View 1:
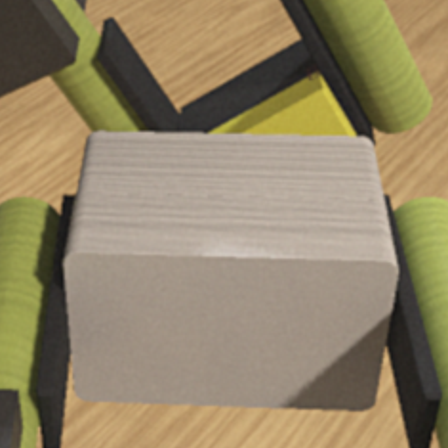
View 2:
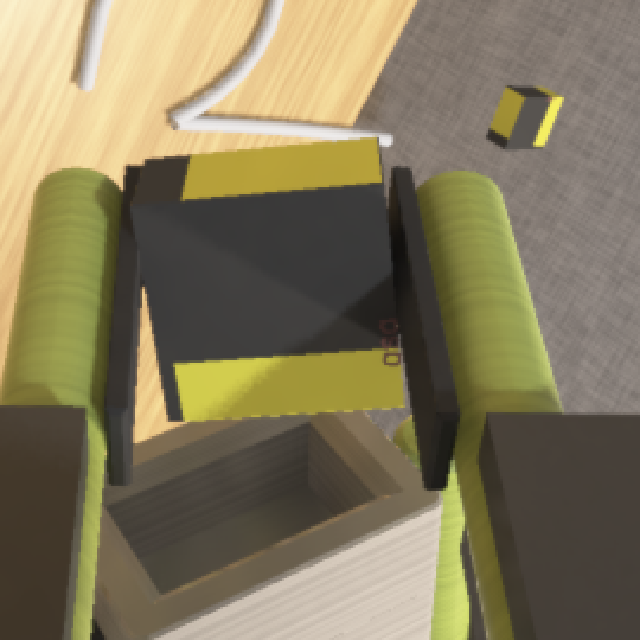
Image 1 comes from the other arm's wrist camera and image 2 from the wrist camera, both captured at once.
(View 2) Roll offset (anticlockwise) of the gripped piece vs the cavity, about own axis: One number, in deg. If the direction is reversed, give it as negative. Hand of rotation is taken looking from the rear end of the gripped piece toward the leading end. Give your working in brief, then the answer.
Across its leading end, its midline runs from (173, 392) to (401, 377)
Matched to the cavity, that would run from (185, 426) to (380, 345)
So it's rolled about 32° clockwise
Answer: -32
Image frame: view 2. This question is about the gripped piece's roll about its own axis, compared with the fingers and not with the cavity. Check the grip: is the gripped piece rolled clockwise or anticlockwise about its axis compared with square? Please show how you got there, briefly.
Across its leading end, its midline runs from (173, 392) to (401, 377)
Square in the fingers, that would run from (172, 397) to (400, 372)
So it's rolled about 4° clockwise
Answer: Clockwise
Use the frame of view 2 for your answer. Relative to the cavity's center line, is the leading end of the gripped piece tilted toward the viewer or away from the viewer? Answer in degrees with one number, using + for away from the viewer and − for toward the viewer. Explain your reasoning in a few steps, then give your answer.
Leading end at (285, 385)
20 mm back along its center line: (263, 211)
If it were straight, that would be at (285, 227)
The difference has a component of 19.3 px away from the viewer
At about 6.02 px/mm, that's 19.3 / 6.02 = 3.2 mm
Its rear end leans asin(3.2 / 20) = 9° that way, so its leading end points toward the viewer
Answer: -9
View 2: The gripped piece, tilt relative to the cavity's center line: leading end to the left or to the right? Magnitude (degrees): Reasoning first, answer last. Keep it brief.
Leading end at (285, 385)
20 mm back along its center line: (263, 211)
If it were straight, that would be at (285, 227)
The difference has a component of 22.4 px to the left
At about 10.45 px/mm, that's 22.4 / 10.45 = 2.1 mm
Its rear end leans asin(2.1 / 20) = 6° that way, so its leading end points to the right
Answer: Right, 6 deg
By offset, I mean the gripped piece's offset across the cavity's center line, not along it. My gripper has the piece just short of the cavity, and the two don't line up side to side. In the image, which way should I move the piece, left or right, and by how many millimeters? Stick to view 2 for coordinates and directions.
Left, 4.9 mm
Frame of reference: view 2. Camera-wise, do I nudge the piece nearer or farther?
nearer
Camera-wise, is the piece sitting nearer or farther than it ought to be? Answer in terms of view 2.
farther
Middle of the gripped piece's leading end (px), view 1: (268, 161)
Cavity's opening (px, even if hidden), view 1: (225, 207)
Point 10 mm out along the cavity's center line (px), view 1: (225, 163)
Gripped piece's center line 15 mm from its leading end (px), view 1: (262, 121)
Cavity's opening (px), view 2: (239, 489)
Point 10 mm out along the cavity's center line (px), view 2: (237, 420)
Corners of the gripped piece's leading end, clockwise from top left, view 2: (178, 363), (398, 348), (405, 408), (168, 423)
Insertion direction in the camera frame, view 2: [0.05, 0.84, 0.54]
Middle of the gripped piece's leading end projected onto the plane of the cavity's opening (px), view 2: (285, 465)
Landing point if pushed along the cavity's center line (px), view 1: (271, 211)
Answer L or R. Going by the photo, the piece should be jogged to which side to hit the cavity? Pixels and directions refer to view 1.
L
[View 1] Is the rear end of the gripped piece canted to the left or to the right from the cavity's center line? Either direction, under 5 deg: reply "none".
none
